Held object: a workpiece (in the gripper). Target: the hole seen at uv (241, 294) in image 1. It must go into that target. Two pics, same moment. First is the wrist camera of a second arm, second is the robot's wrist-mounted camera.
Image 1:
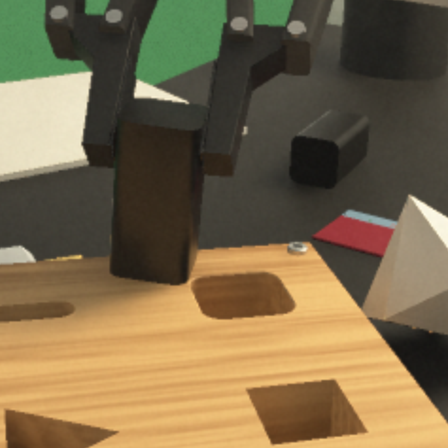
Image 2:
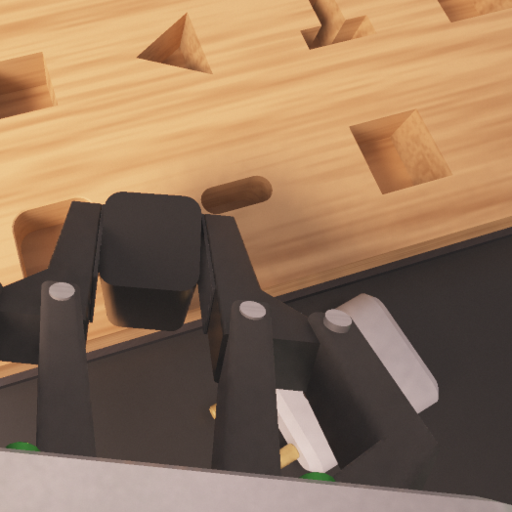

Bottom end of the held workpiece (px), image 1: (154, 263)
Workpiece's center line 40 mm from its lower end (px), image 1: (164, 125)
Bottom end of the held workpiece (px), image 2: (147, 289)
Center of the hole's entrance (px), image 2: (60, 242)
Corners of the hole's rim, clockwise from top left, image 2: (9, 214), (90, 193), (113, 271), (28, 295)
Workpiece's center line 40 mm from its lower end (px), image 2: (150, 244)
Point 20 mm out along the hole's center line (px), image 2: (57, 219)
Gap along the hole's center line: 0.9 mm
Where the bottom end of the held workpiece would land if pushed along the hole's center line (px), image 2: (147, 290)
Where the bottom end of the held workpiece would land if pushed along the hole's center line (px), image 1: (154, 266)
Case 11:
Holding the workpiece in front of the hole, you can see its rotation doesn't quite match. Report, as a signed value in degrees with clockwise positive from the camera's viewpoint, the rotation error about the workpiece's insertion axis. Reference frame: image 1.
+22 degrees
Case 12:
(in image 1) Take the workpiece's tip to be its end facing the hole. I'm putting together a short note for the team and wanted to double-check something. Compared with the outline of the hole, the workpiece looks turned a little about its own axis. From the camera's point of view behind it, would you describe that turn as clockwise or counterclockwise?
Clockwise
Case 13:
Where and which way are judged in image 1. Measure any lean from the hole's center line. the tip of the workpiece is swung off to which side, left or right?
left
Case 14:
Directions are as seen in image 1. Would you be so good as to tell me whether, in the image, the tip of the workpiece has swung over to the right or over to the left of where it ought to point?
It has swung 3° over to the left.
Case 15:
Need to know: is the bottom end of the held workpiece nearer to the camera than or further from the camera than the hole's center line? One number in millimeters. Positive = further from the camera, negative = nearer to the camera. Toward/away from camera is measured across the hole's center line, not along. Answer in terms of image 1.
15.2
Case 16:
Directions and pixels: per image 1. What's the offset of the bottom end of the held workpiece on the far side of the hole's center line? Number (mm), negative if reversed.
15.2
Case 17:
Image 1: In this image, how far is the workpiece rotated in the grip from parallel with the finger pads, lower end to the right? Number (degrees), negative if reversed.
-4
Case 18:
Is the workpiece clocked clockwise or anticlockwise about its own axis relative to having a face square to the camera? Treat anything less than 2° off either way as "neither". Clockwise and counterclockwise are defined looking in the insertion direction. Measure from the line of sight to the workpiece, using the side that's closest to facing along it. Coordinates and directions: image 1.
Clockwise
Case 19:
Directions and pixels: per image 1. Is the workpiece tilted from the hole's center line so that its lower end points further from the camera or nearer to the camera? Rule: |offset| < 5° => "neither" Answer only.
neither
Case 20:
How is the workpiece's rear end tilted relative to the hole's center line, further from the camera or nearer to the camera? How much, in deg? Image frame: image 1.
Nearer, 2°
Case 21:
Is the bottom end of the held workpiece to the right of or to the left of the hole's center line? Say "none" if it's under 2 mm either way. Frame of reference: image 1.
Left
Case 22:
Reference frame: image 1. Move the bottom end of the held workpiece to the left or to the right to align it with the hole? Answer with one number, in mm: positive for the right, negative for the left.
23.5
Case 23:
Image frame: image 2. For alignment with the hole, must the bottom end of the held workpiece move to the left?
Yes
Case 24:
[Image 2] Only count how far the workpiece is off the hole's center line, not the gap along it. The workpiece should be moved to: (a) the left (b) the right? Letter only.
a
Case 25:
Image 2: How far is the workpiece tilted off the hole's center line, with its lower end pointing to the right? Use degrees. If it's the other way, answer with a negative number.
3
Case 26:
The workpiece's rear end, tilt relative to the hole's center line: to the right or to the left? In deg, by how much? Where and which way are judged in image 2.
Left, 3°
